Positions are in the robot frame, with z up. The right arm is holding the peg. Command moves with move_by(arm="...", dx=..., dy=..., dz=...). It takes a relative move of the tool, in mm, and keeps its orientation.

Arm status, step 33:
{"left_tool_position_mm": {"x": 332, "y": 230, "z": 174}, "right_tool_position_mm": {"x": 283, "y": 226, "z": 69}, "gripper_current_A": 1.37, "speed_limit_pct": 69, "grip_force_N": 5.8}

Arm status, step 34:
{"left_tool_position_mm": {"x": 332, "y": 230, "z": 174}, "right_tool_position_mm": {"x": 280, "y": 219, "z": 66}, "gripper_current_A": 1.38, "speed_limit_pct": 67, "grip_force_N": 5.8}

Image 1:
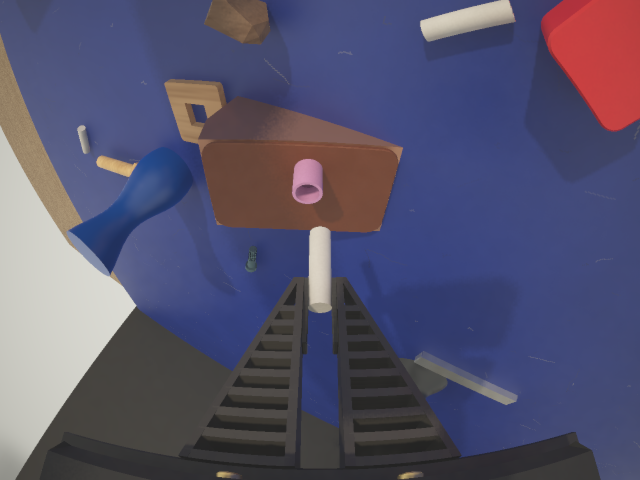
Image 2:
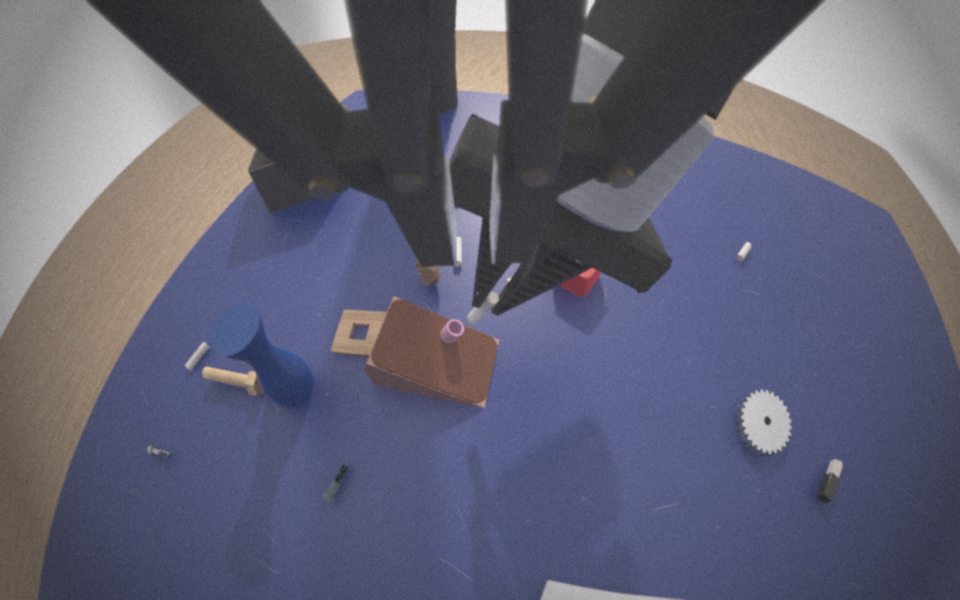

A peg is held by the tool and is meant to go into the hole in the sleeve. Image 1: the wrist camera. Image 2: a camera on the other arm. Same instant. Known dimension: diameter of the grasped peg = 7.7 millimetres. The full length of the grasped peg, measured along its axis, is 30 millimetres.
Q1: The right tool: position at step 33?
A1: {"x": 283, "y": 226, "z": 69}
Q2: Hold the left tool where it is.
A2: move_by(arm="left", dx=0, dy=0, dz=0)
